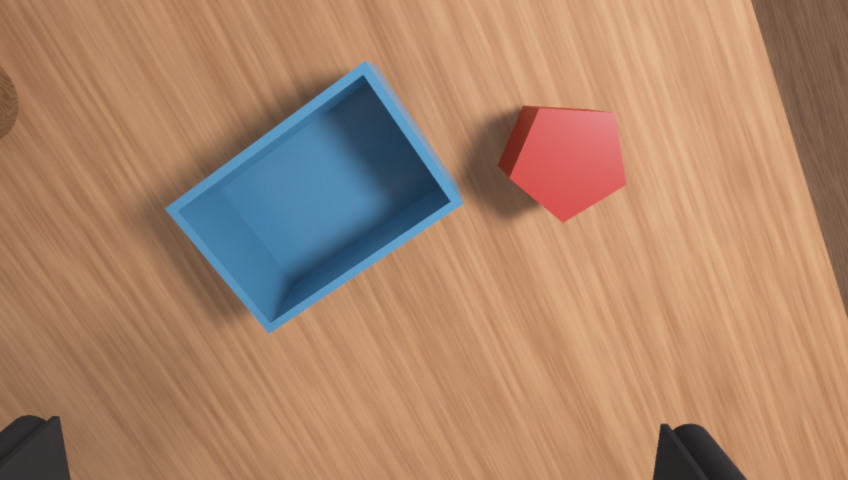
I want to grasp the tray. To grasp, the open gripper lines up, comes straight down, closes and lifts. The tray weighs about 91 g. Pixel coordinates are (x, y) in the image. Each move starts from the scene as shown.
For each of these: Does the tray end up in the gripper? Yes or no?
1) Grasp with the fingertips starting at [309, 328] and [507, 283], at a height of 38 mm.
No
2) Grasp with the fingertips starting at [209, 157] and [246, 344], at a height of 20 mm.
No
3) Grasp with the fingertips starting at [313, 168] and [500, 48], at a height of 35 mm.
Yes
